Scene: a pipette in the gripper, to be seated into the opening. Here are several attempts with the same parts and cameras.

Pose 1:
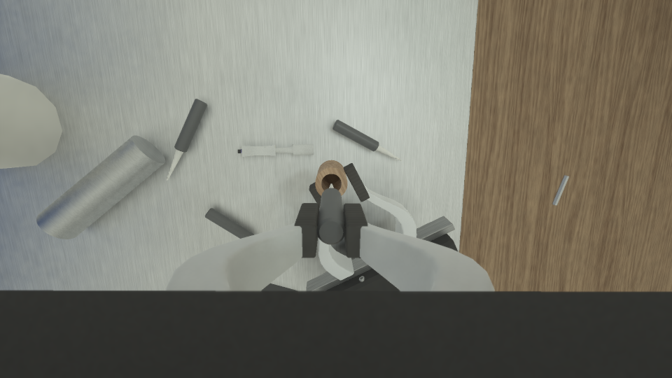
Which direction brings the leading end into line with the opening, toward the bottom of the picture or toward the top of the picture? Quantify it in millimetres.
0 mm

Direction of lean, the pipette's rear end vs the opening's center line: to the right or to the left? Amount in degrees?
0 degrees

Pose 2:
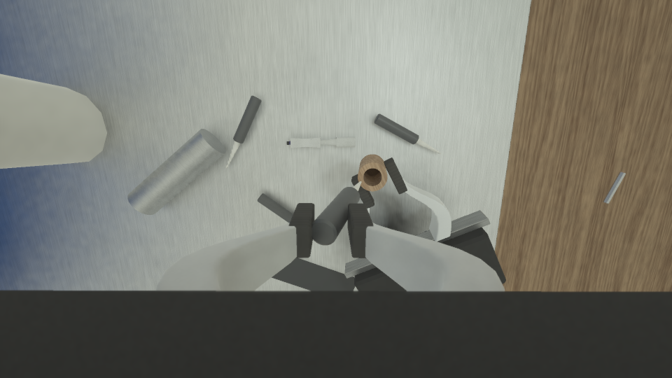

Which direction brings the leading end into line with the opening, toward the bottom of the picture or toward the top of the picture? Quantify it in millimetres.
Down, 3 mm

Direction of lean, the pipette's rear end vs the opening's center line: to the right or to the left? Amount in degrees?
Left, 9 degrees
